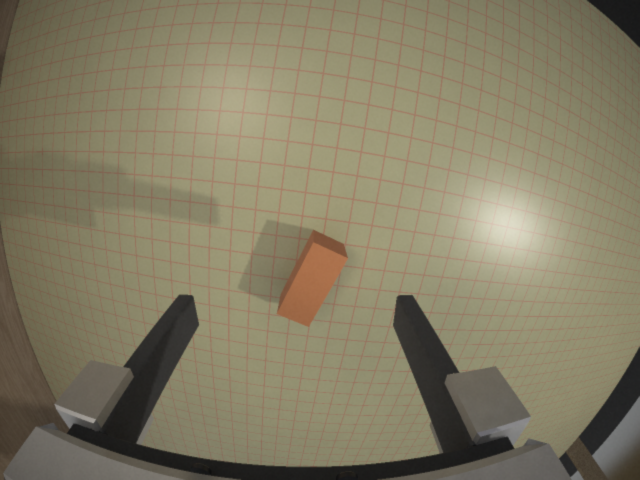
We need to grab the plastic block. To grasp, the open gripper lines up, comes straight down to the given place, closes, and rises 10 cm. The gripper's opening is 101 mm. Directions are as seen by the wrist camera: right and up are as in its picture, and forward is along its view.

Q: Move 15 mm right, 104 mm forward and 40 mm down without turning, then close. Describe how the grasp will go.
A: The fingers miss it, and close on air.

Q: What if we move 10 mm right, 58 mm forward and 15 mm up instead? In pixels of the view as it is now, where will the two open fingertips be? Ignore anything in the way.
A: (242, 271) and (388, 270)

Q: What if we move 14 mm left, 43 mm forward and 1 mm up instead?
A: (202, 293) and (356, 295)

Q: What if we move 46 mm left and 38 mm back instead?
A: (83, 318) and (298, 336)

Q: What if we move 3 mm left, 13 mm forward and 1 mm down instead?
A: (200, 305) and (382, 306)
